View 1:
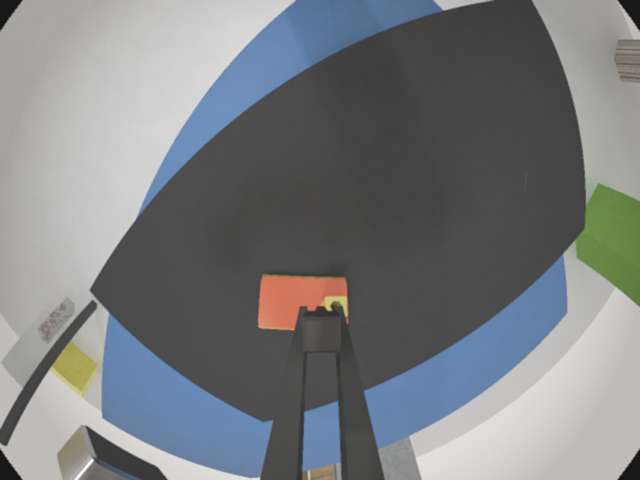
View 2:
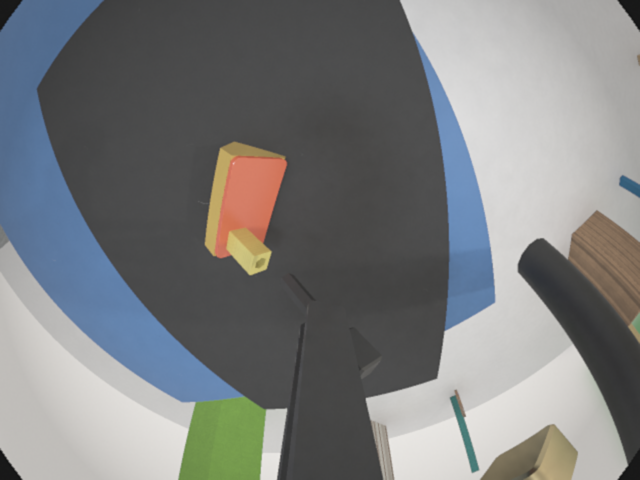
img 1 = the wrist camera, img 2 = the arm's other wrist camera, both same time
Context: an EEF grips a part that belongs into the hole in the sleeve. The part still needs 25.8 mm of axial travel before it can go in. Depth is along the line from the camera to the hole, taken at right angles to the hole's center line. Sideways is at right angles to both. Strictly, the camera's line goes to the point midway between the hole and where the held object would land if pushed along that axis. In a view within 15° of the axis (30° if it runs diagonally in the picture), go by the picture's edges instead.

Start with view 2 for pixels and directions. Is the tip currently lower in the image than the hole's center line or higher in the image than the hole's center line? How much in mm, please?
higher, 3.5 mm
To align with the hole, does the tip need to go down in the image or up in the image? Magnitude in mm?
down, 3.5 mm
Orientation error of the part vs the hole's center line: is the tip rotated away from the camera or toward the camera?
away
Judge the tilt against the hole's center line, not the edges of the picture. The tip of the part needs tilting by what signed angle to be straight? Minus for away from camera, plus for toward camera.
+14°
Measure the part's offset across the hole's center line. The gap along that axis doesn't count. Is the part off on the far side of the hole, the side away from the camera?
No
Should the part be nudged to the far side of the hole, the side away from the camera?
Yes
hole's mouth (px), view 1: (336, 306)
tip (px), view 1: (321, 312)
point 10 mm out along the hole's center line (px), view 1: (339, 303)
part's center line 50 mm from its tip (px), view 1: (321, 331)
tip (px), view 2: (286, 279)
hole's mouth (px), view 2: (260, 263)
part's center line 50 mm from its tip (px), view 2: (356, 359)
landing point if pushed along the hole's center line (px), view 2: (254, 248)
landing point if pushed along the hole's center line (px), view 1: (316, 317)
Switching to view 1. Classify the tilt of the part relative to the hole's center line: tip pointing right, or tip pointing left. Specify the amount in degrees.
right, 6°
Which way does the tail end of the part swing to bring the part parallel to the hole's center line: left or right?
right
